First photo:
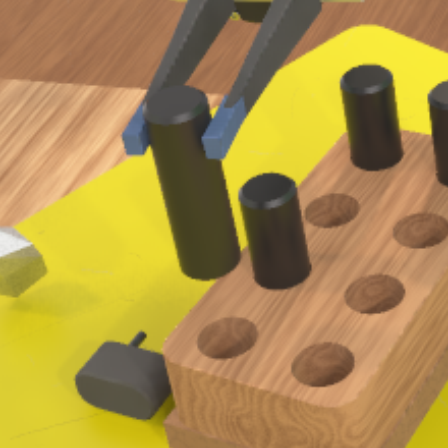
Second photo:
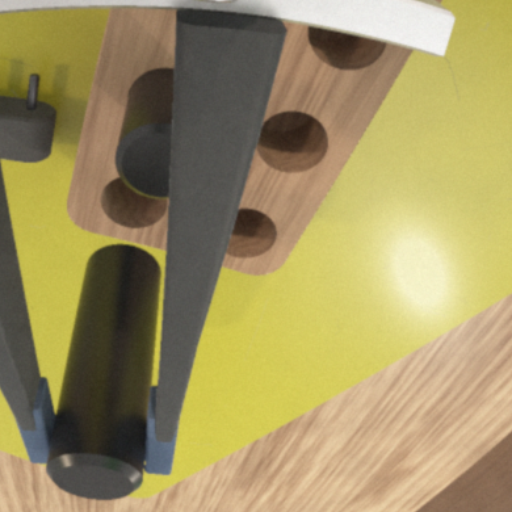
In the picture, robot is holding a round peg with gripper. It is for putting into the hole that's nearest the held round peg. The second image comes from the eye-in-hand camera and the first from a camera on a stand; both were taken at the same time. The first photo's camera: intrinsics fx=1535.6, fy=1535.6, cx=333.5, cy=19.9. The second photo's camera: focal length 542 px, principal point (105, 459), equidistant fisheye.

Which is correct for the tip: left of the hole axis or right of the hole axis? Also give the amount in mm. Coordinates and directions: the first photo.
0.0 mm
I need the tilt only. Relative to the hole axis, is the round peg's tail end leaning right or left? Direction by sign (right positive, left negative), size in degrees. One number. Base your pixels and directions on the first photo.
-0.5
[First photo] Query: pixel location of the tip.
(211, 263)
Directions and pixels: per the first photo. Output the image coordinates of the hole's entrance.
(227, 337)
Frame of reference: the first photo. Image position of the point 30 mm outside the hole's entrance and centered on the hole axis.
(214, 279)
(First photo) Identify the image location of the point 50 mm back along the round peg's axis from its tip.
(187, 160)
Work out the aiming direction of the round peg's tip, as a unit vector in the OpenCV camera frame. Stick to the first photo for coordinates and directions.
[0.14, 0.85, 0.51]
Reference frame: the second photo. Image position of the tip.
(124, 268)
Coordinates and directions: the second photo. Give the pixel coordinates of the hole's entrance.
(133, 202)
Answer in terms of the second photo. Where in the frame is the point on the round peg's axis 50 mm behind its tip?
(105, 393)
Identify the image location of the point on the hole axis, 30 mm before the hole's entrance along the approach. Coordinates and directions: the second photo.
(126, 252)
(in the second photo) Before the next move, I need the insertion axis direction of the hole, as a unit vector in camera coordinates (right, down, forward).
[0.12, -0.88, 0.46]
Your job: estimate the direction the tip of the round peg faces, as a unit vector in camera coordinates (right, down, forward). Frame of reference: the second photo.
[0.12, -0.89, 0.45]
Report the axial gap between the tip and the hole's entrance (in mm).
38.2 mm
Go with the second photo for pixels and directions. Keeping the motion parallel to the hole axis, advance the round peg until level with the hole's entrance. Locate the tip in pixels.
(133, 202)
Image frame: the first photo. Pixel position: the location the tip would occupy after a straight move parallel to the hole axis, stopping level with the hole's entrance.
(227, 337)
